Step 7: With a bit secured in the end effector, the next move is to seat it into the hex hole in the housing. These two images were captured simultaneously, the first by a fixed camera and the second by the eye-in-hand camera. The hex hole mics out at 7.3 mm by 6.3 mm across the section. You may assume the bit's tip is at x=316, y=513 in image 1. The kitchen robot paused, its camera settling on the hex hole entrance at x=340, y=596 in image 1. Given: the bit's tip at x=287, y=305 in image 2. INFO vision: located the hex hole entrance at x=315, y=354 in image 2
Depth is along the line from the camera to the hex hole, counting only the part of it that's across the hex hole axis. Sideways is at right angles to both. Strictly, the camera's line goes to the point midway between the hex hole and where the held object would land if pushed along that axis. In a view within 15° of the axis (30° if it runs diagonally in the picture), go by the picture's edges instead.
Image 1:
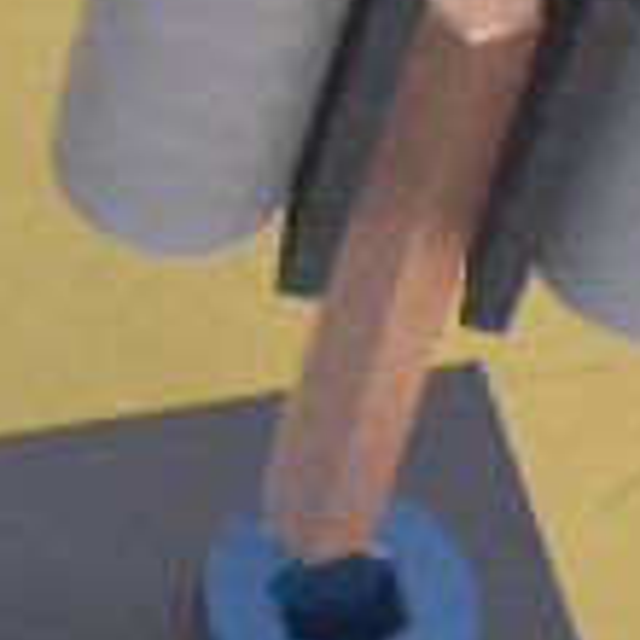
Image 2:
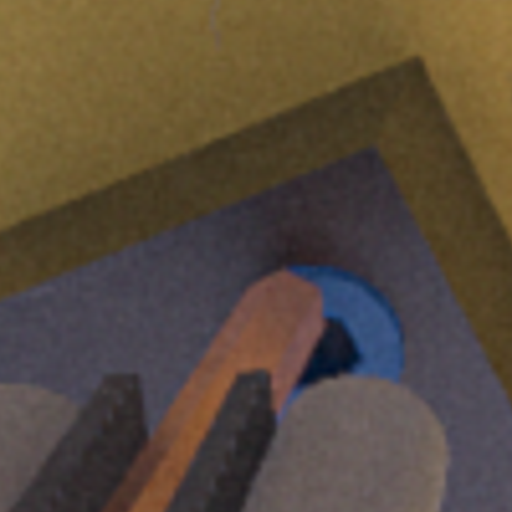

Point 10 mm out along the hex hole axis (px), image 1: x=379, y=499
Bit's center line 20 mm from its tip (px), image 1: x=379, y=310
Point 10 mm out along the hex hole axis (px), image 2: x=296, y=398
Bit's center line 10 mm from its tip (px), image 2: x=262, y=349
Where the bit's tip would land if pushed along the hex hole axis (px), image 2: x=288, y=304
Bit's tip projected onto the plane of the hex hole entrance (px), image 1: x=315, y=516

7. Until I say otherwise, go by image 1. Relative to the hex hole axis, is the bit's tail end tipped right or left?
Left

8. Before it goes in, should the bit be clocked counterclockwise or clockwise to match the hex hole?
counterclockwise

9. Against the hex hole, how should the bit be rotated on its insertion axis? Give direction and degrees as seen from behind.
Anticlockwise 22.4°

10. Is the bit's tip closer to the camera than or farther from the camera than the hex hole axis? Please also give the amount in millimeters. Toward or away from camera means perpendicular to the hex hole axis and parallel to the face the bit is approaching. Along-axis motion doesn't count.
4.0 mm farther

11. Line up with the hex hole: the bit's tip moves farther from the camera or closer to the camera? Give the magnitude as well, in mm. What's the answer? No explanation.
4.0 mm closer

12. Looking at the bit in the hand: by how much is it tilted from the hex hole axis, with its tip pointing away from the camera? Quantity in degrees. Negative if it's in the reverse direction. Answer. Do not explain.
1.4

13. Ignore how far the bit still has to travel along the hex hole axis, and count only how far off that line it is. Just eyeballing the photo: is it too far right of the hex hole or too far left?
It's too far left.

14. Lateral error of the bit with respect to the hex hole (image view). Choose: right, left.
Left
